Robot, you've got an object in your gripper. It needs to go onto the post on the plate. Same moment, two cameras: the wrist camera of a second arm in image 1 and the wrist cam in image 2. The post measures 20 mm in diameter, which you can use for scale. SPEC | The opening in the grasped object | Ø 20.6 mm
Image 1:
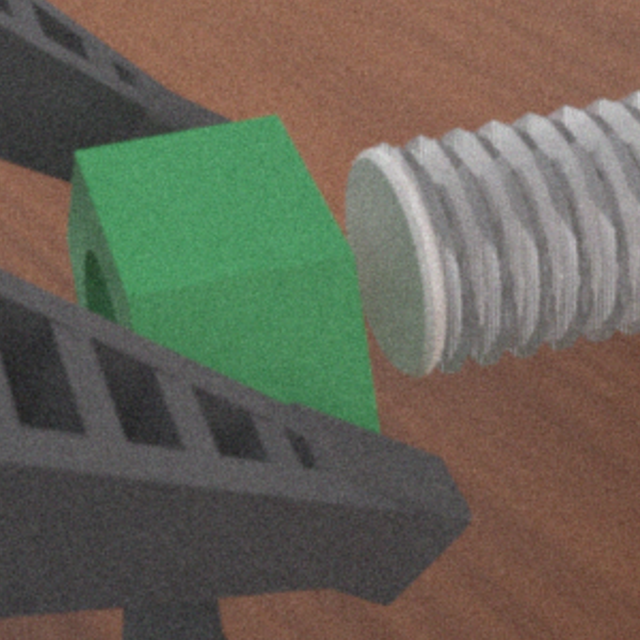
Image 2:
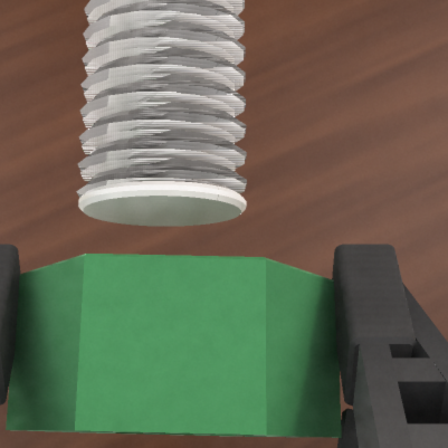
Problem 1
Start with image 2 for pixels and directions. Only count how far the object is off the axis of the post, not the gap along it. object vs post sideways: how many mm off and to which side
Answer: 2 mm, right
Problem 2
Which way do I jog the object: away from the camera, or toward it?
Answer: toward
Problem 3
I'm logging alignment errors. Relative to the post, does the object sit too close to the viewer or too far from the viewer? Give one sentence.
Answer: It sits too far from the viewer.
